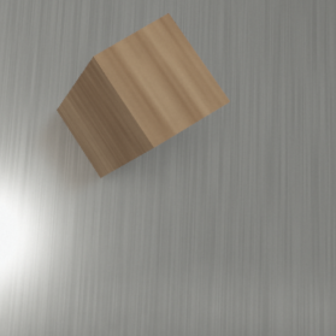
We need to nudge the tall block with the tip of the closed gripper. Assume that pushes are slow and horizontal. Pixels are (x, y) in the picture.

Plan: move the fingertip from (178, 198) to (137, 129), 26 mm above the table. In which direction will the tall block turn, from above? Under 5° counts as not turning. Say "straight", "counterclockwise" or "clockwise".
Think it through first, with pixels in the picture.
In the picture, it goes mostly up.
The center of mass is at (130, 106). Projected to the push's height, it's at (126, 109).
The push's line passes through the center of mass.
Pushing up, through the center of mass, slides it with almost no turn.
Answer: straight
